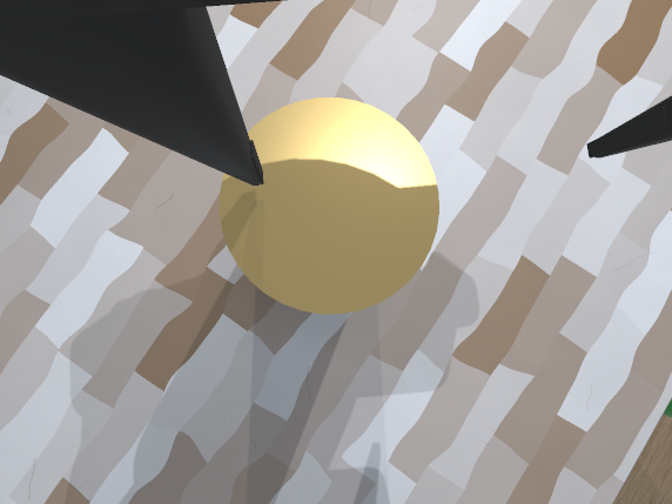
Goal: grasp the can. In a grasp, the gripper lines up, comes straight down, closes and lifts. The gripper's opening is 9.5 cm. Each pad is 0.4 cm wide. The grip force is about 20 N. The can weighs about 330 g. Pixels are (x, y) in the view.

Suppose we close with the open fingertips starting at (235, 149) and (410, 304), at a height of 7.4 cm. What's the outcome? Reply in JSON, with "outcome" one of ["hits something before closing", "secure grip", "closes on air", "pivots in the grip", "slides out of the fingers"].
{"outcome": "secure grip"}
